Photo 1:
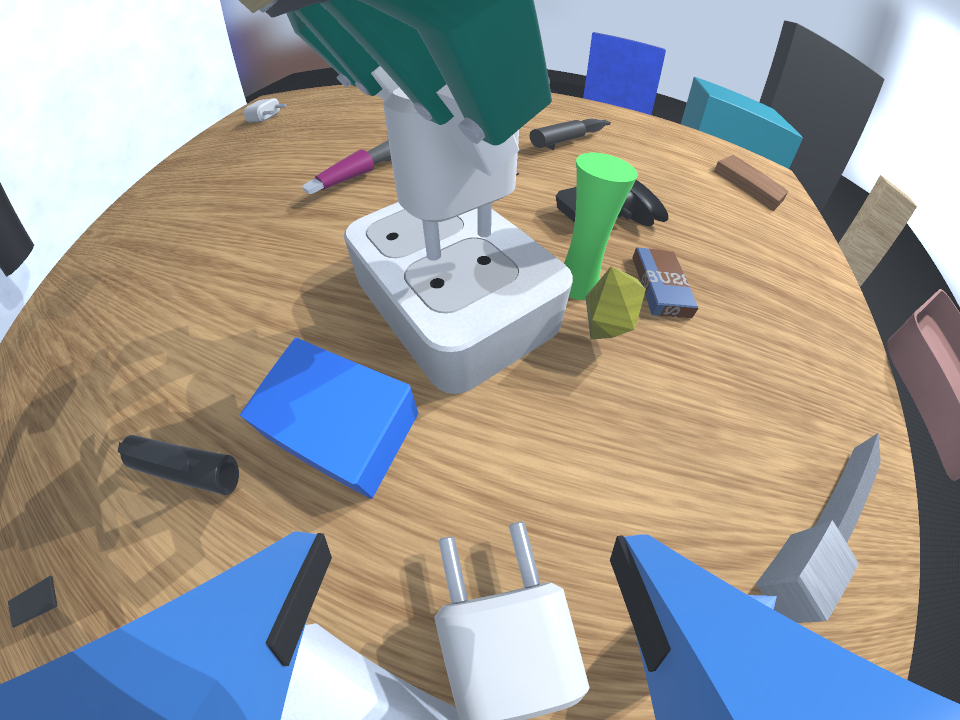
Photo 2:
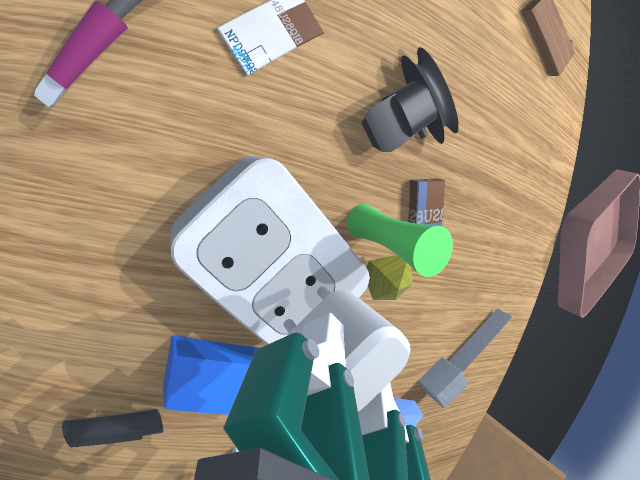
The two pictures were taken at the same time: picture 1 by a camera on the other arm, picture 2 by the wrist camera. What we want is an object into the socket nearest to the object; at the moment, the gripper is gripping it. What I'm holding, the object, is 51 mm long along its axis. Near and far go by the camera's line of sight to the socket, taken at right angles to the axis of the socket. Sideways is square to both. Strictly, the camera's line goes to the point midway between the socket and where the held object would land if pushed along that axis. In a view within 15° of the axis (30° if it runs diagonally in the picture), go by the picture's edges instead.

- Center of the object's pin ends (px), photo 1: [459, 245]
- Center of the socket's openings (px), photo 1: [461, 271]
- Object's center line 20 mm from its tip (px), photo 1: [457, 191]
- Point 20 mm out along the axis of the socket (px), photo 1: [458, 223]
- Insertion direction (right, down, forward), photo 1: [0.00, 0.55, 0.83]
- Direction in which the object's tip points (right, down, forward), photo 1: [0.00, 0.55, 0.83]
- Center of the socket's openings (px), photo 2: [295, 296]
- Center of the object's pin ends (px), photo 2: [304, 307]
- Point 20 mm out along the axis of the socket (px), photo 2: [313, 316]
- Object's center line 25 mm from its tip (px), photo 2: [331, 336]
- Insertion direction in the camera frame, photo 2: [-0.40, -0.26, 0.88]
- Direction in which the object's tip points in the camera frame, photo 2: [-0.40, -0.26, 0.88]
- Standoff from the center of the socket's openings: 11 mm
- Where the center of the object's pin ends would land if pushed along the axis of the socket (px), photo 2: [295, 296]
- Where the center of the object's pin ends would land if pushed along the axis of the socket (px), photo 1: [461, 271]
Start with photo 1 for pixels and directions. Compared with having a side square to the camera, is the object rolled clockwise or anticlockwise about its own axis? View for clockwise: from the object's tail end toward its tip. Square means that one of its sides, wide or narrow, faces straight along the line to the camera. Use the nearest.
Anticlockwise
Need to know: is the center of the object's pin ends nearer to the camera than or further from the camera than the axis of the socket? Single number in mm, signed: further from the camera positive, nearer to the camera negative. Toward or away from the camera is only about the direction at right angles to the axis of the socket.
0
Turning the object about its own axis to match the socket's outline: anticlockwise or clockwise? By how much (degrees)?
0 degrees
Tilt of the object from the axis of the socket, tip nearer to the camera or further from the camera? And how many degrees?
0 degrees
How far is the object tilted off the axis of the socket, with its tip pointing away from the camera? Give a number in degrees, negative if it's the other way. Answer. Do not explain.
0
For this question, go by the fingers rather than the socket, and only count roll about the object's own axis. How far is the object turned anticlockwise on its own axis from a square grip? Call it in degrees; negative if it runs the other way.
0
